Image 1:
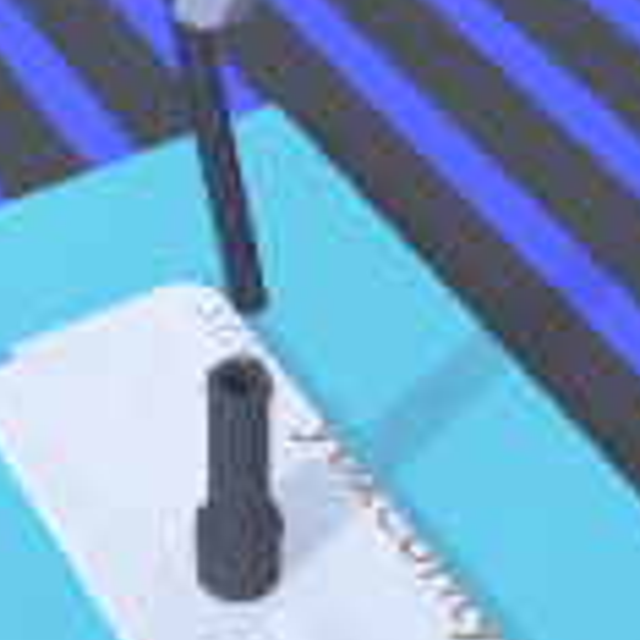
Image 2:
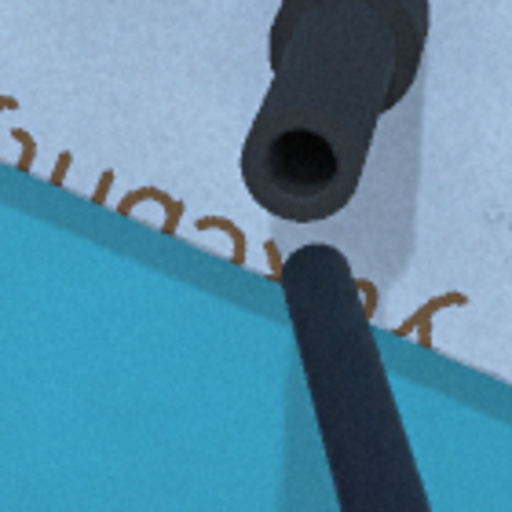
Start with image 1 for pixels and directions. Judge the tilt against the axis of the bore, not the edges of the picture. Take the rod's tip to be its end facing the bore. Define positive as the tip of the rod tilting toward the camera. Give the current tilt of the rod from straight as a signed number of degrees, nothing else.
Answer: 9
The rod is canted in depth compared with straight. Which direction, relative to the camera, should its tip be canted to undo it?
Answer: Away from the camera
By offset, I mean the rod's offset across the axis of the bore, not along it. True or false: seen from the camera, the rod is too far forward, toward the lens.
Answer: False
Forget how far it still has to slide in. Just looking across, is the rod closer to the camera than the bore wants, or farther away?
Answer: farther away
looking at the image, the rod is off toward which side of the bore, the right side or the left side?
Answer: the right side
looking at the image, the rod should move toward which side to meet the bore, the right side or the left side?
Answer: the left side
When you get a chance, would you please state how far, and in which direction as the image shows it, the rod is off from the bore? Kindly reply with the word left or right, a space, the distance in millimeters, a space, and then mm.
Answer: right 1.4 mm
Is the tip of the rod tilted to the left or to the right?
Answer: The tip is tilted to the right.
